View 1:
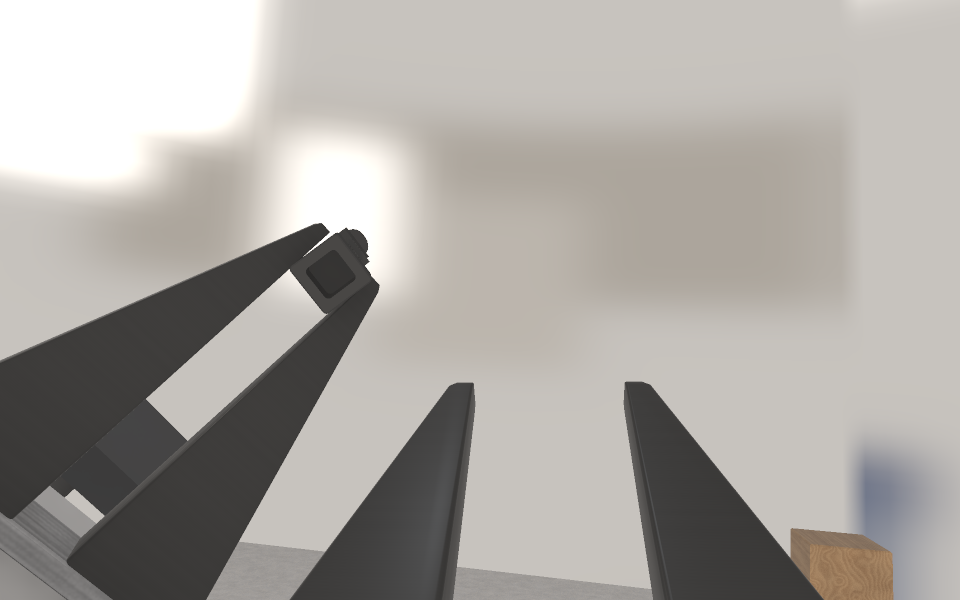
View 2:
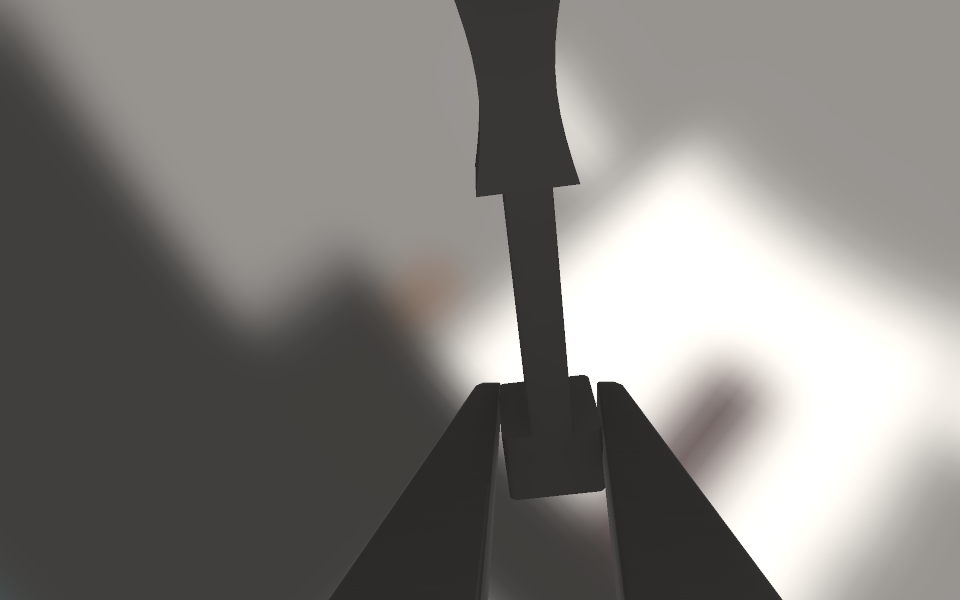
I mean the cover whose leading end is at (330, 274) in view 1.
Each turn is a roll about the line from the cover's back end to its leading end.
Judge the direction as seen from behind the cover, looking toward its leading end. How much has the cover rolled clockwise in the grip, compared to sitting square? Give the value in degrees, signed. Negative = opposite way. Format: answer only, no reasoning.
-5
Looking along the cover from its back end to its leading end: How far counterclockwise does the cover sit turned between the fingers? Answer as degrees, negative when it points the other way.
5
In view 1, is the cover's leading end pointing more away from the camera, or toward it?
Toward
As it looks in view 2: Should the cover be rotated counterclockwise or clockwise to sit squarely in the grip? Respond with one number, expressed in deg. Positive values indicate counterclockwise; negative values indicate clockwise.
-5
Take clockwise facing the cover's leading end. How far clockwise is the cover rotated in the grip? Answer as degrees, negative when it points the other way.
5
